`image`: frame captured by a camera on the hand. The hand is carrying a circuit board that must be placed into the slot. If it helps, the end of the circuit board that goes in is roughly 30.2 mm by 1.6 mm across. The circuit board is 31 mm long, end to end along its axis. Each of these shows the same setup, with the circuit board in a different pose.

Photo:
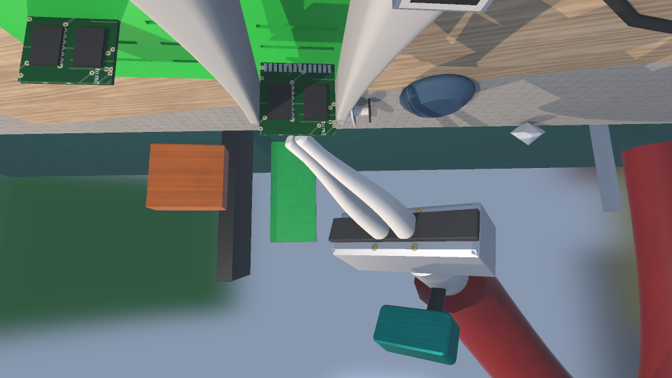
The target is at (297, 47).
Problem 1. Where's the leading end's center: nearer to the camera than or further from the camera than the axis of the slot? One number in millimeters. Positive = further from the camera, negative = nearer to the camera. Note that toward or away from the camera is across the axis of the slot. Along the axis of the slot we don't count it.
0

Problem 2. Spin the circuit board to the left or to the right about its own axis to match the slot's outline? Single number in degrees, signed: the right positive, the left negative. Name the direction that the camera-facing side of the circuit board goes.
0

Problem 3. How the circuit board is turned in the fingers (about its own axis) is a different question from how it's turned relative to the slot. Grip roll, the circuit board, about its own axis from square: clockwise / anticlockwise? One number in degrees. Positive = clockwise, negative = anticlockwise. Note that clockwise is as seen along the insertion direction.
0

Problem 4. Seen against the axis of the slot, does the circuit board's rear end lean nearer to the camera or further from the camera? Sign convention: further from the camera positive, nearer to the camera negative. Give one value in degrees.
0

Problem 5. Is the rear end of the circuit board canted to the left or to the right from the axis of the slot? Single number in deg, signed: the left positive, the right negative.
0

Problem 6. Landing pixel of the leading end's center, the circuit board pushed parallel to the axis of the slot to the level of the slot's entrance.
(297, 47)

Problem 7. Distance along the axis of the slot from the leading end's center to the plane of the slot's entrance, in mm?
7 mm

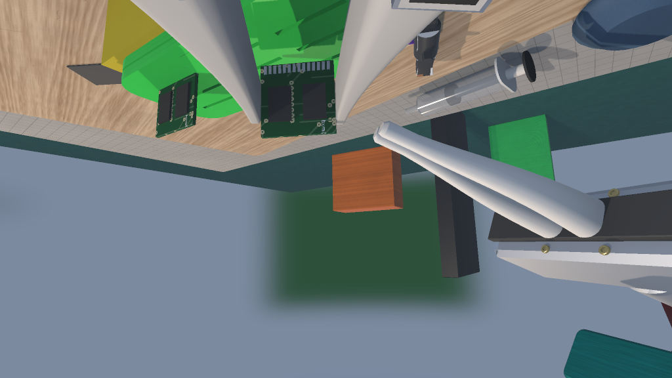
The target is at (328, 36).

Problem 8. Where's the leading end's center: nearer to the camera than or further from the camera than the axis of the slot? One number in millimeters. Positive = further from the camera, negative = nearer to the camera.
11

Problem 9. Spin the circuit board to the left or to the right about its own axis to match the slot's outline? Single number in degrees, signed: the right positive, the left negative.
-28

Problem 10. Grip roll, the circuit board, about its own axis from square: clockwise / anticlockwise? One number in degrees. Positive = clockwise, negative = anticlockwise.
-10

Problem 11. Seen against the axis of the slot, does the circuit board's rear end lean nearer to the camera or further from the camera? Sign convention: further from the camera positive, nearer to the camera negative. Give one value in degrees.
2

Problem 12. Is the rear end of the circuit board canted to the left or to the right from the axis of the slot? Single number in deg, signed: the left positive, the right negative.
-1

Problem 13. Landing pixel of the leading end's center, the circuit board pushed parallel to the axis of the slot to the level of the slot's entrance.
(296, 52)

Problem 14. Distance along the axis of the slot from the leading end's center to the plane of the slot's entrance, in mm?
5 mm

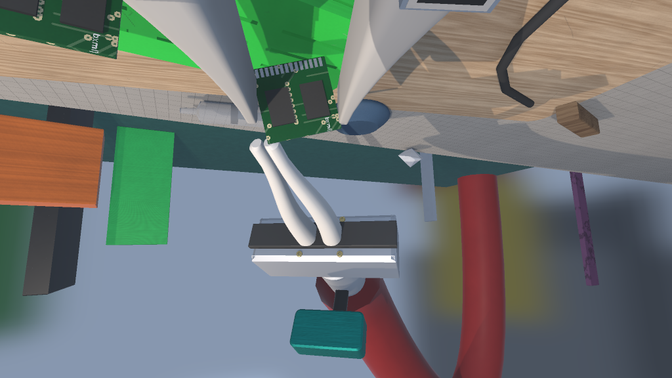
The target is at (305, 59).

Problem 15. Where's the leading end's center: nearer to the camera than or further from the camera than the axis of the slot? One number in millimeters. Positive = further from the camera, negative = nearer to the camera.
-3

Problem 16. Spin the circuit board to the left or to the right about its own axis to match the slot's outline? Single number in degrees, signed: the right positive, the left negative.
25

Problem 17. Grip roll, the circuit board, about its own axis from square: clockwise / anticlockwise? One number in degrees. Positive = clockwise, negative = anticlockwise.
1

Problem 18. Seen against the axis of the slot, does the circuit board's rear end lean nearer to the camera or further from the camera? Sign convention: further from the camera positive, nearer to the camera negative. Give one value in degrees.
6

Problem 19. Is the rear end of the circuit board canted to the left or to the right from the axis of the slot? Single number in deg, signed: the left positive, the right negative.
-13

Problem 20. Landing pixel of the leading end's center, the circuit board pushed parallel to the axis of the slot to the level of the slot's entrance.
(288, 53)

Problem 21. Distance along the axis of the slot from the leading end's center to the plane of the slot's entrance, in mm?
4 mm

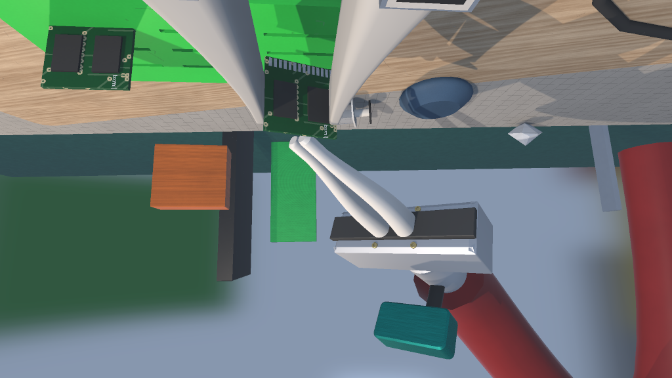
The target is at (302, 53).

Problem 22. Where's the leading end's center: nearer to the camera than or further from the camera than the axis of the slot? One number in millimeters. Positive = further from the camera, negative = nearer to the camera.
-7

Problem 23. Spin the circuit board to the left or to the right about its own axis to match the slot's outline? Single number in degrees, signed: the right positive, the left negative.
-19

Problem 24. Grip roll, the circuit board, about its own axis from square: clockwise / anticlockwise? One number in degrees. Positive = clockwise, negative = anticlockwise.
19

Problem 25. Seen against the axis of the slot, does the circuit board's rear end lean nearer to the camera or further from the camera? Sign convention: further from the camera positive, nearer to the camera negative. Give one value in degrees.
0

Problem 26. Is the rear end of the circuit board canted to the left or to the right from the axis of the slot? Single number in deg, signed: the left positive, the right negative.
0

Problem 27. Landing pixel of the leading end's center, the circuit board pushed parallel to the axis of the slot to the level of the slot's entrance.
(301, 44)

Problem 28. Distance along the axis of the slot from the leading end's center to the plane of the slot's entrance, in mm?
9 mm

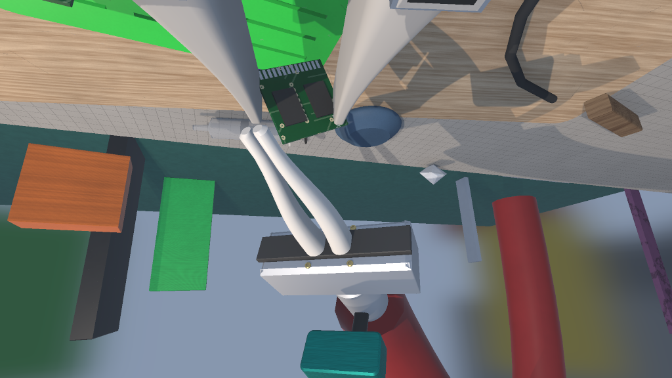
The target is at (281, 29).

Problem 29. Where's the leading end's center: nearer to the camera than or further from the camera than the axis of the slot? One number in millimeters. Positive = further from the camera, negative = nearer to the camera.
2

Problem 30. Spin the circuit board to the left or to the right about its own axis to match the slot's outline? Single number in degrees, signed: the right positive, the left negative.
1

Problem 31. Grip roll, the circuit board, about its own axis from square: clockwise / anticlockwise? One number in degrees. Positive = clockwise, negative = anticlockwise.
20

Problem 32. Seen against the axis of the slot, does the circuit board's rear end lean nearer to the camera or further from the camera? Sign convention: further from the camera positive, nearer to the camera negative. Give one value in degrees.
11

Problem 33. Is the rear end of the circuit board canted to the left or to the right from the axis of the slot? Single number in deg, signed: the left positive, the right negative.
-23

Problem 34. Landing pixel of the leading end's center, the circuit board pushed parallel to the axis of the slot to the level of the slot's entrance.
(288, 33)

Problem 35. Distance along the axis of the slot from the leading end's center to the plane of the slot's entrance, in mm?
16 mm
